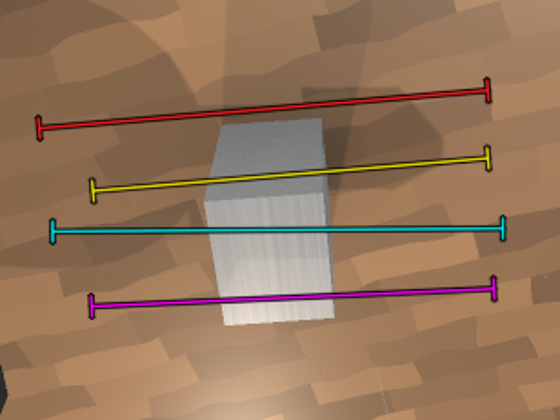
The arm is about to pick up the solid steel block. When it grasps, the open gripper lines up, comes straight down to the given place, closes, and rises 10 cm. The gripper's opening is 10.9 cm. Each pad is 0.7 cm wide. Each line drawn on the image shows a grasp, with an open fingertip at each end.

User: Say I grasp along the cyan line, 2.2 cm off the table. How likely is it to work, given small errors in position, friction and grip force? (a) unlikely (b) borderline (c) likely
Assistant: c
